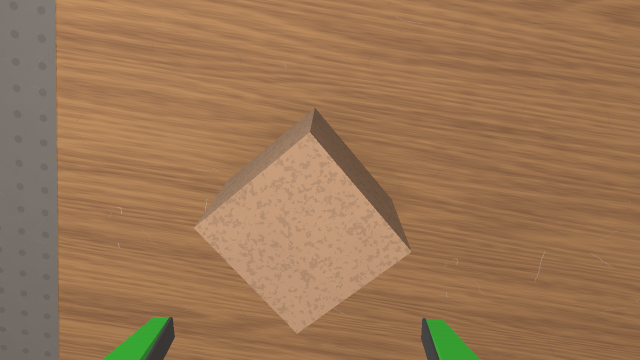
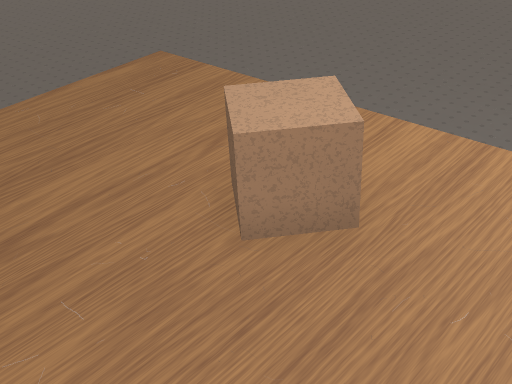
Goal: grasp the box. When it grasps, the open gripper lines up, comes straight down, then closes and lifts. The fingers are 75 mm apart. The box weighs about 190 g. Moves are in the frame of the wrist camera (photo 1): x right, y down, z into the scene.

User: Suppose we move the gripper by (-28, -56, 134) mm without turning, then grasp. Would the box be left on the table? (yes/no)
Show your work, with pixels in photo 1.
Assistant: Open fingertips: (197, 160) and (324, 160)
Their height above the table: 77 mm
Way in: a finger hits the box at (324, 161).
Answer: yes

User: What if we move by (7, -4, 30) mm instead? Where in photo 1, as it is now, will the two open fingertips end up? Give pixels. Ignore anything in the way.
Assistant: (219, 290) and (423, 290)
